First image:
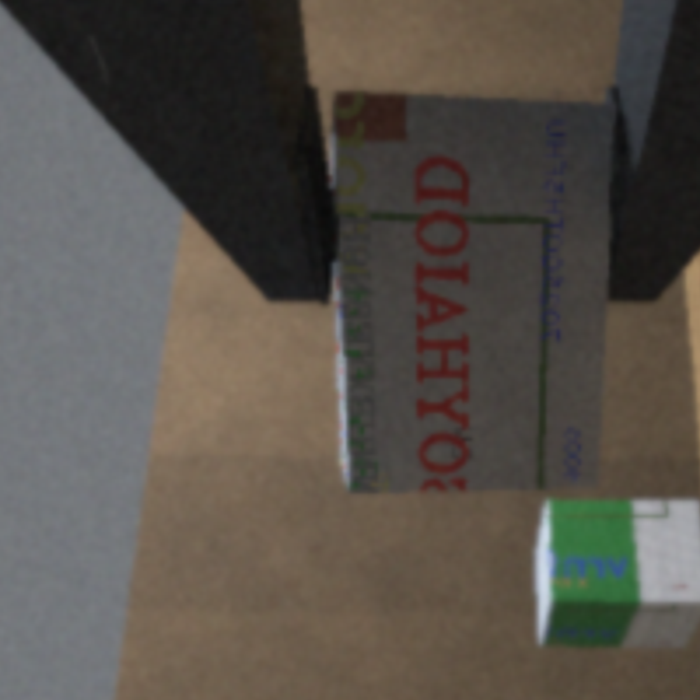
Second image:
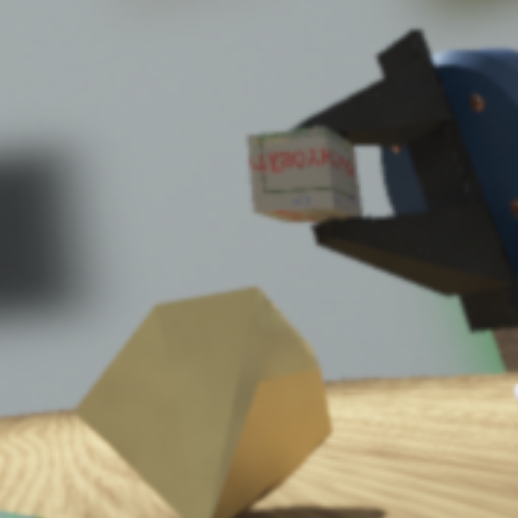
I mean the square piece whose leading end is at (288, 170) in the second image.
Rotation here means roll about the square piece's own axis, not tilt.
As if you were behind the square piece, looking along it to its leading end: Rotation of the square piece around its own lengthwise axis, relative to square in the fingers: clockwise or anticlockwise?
Anticlockwise
